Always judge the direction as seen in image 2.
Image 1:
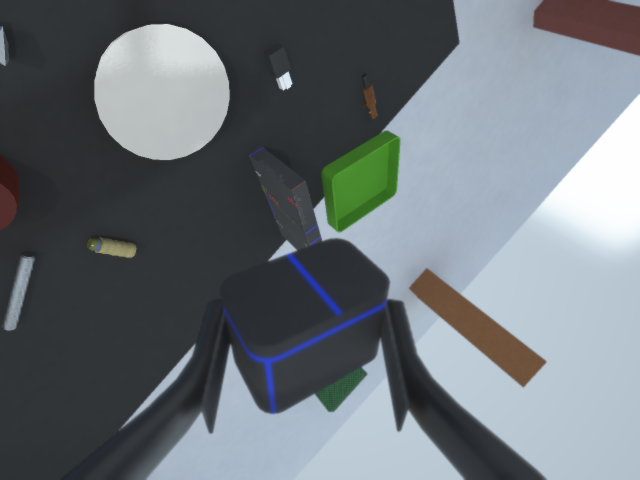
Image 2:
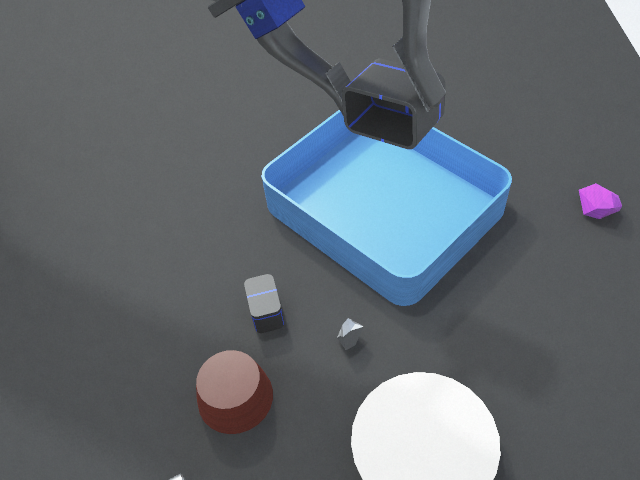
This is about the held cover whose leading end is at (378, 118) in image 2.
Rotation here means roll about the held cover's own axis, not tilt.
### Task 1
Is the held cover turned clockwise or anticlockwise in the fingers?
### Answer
Clockwise
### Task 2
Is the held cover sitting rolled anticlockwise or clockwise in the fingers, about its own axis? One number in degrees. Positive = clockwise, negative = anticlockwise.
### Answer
31
